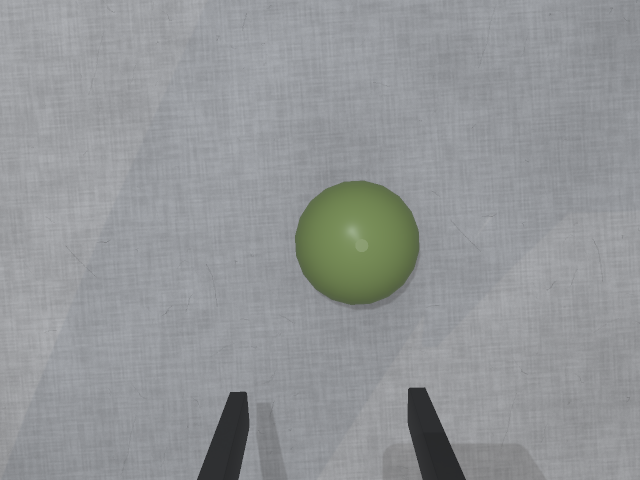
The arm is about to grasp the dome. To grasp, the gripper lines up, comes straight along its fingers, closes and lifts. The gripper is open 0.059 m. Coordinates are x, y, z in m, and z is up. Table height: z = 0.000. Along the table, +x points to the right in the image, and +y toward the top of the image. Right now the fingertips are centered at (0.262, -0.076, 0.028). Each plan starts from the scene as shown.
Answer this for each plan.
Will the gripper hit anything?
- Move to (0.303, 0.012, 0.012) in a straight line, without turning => Yes.
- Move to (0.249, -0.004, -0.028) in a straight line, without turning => Yes.
